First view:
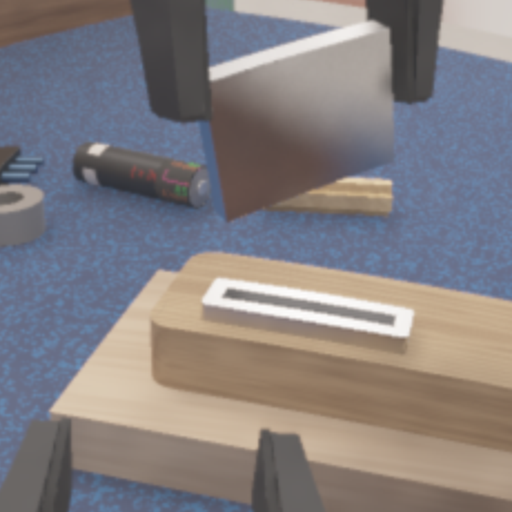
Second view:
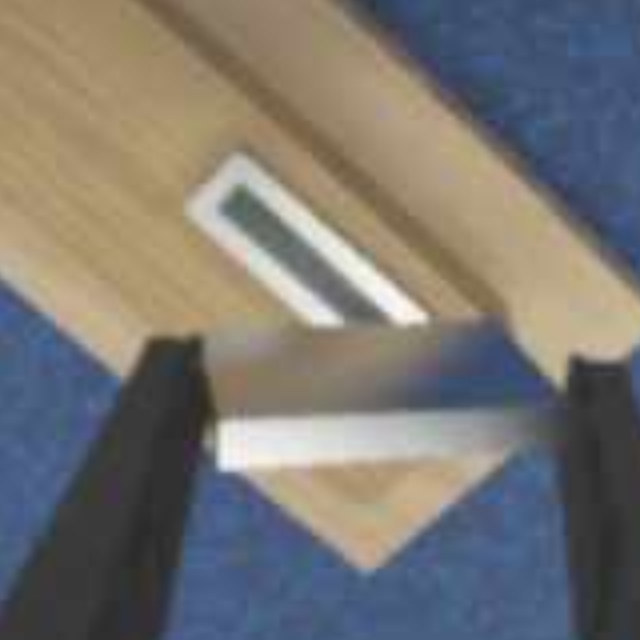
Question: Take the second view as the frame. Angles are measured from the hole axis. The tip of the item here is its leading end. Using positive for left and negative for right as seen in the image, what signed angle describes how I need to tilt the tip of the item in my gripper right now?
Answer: -13°
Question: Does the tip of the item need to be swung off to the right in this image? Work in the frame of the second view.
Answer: Yes.
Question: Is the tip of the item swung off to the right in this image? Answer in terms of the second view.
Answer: No.
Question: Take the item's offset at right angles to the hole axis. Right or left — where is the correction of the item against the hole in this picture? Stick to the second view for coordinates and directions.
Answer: Left
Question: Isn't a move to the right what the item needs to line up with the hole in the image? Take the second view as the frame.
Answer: No
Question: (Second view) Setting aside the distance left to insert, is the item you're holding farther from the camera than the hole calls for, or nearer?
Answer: Nearer
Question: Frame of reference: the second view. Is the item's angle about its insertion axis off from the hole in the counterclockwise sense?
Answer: Yes.
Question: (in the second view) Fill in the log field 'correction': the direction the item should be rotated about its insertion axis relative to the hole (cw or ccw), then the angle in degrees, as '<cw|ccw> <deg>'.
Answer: cw 41
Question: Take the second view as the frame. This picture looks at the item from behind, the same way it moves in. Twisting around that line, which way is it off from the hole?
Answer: Counterclockwise.
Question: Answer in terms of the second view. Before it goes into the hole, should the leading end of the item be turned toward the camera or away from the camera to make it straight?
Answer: toward
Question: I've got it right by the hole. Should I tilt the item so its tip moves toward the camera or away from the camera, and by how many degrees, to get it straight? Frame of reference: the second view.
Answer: Tip toward the camera, 8°
